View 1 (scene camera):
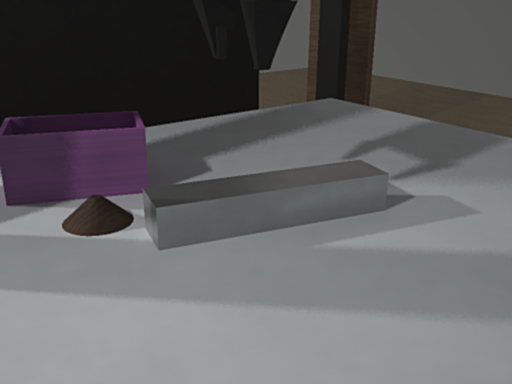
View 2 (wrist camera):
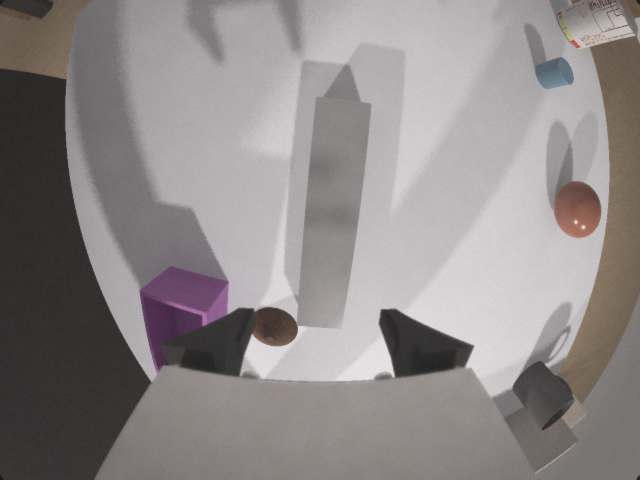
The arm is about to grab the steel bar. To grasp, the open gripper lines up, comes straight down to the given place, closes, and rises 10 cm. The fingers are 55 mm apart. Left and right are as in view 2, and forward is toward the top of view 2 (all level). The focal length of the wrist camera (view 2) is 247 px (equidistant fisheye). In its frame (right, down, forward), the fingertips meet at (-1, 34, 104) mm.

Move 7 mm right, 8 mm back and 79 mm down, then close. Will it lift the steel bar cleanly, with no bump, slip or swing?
No

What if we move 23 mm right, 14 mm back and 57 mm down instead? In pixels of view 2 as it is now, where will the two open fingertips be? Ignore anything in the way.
(311, 285) and (392, 284)

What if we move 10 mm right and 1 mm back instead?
(277, 318) and (400, 316)
